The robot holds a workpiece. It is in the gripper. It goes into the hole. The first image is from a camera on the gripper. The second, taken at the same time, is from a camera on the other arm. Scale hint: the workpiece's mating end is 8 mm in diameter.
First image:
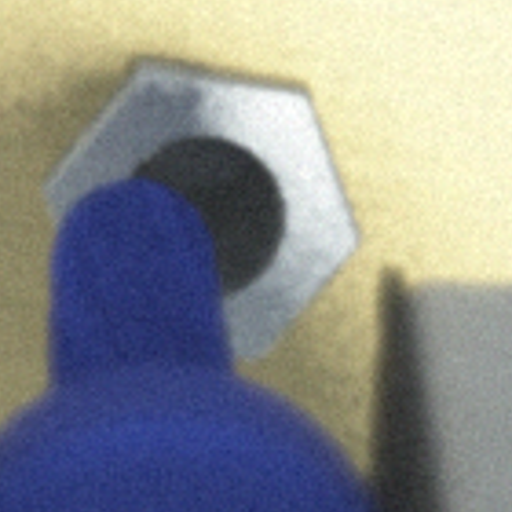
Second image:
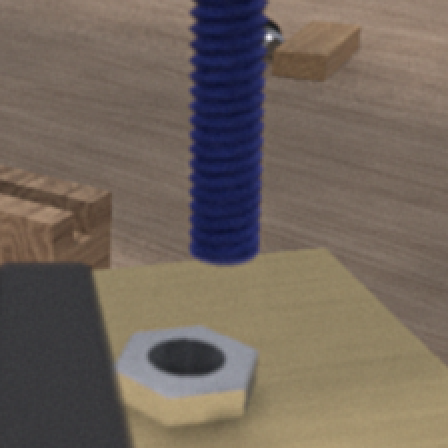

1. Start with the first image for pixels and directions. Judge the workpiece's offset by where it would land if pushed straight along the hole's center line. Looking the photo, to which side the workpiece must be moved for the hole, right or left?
Right

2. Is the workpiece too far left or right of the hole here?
left

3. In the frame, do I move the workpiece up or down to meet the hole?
down

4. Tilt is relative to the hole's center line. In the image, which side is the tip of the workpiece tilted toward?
Left

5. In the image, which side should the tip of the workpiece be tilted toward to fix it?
Right
